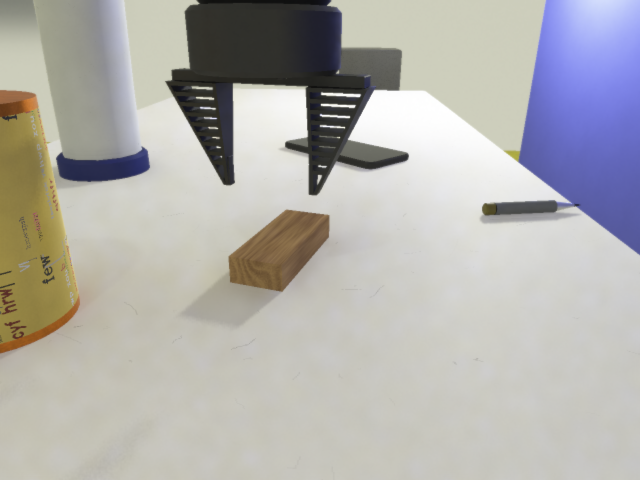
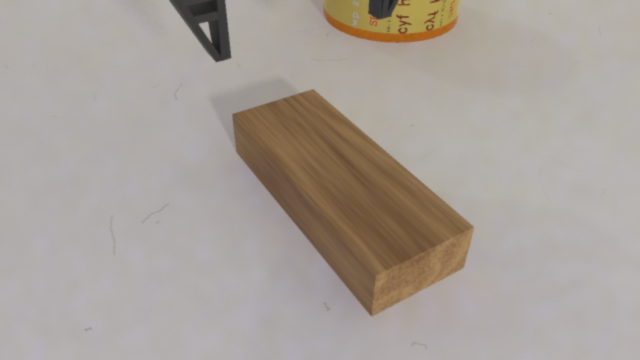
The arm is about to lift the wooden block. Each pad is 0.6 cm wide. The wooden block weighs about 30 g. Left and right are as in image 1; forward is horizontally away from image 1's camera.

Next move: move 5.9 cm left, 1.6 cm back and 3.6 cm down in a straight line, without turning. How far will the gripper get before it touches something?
All the way
